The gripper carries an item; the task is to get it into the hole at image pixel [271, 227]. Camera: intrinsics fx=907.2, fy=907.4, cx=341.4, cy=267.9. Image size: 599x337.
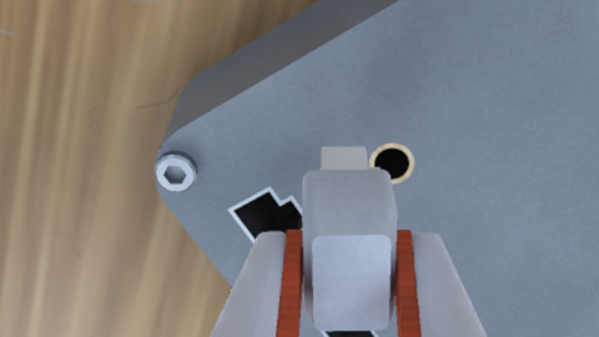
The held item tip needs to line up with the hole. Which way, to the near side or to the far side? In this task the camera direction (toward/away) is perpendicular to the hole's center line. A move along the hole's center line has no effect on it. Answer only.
Far side
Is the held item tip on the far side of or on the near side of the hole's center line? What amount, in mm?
Near side, 15.0 mm
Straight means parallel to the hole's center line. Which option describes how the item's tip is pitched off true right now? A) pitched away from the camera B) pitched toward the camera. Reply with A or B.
A
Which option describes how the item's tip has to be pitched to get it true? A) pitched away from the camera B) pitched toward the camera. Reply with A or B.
B
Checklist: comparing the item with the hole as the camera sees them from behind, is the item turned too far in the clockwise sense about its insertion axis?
Yes
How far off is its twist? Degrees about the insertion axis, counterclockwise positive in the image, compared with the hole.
-31
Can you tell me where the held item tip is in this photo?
(343, 182)
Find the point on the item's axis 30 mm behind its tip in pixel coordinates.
(350, 276)
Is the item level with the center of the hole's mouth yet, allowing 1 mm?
No
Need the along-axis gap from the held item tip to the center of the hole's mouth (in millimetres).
10.6 mm
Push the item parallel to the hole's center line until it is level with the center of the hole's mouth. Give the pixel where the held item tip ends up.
(342, 152)
